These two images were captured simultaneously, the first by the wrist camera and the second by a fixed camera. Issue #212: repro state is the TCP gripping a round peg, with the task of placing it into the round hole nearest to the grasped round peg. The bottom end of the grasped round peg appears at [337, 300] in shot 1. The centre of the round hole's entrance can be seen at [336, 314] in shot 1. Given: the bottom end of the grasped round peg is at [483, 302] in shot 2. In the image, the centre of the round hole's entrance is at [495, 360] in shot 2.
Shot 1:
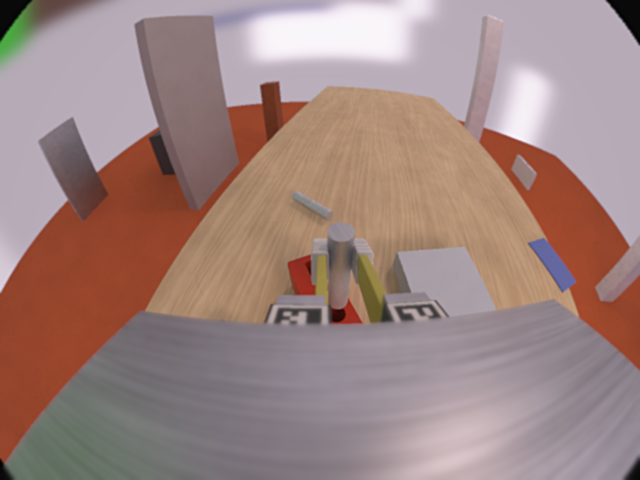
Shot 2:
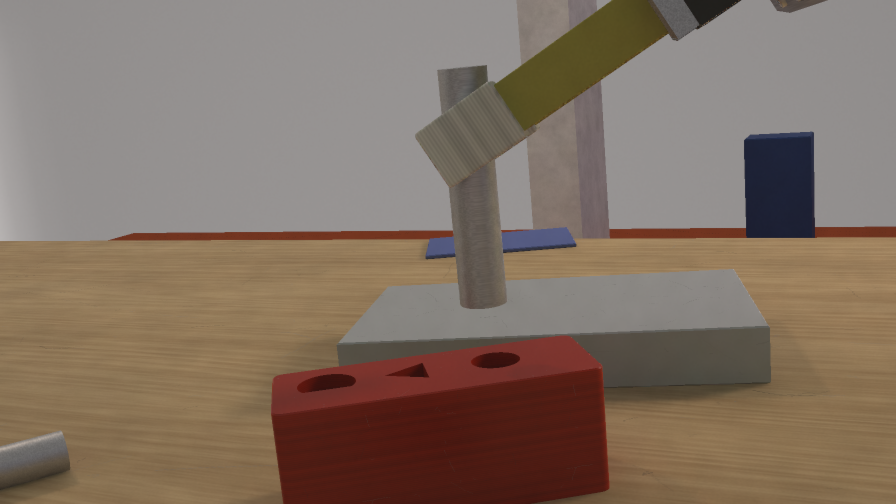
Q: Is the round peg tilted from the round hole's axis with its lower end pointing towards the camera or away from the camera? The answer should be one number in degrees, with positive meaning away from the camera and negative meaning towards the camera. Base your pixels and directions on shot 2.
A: 0.6
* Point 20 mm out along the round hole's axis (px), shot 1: [337, 301]
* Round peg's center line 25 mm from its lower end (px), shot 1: [338, 281]
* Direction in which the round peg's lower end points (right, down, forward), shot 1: [0.04, 0.67, 0.74]
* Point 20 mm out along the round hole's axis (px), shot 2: [490, 295]
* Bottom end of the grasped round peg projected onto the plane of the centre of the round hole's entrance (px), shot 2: [488, 359]
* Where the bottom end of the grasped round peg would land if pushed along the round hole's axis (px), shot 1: [336, 311]
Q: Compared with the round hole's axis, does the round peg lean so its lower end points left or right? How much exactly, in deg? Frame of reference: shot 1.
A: Right, 0.7 degrees
